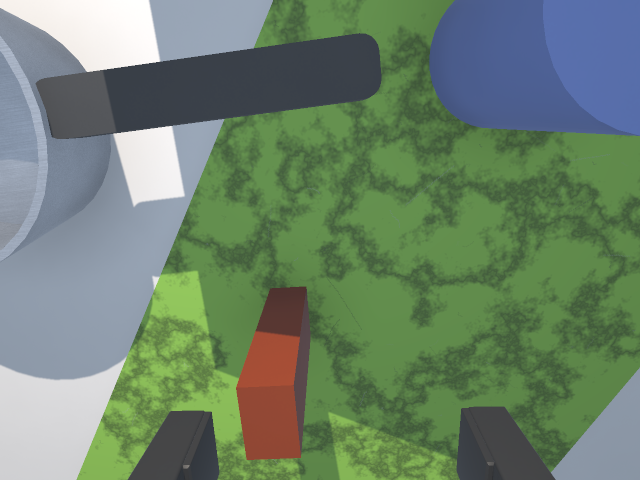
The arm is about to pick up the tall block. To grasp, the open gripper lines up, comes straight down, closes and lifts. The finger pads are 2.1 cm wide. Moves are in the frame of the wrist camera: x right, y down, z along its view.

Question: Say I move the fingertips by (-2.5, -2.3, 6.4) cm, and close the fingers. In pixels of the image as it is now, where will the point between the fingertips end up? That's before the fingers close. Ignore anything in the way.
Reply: (272, 313)

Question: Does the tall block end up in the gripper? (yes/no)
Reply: no

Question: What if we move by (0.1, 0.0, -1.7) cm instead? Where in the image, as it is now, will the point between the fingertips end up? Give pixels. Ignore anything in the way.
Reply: (341, 476)

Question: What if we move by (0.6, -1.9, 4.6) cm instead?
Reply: (347, 332)

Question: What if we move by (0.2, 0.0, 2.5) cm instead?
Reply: (337, 403)

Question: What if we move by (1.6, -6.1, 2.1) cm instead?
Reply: (381, 221)

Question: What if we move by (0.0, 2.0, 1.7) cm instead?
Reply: (334, 477)

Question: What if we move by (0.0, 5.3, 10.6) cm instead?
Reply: (328, 440)

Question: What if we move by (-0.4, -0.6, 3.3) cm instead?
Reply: (321, 376)

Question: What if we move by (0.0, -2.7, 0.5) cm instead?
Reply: (336, 337)
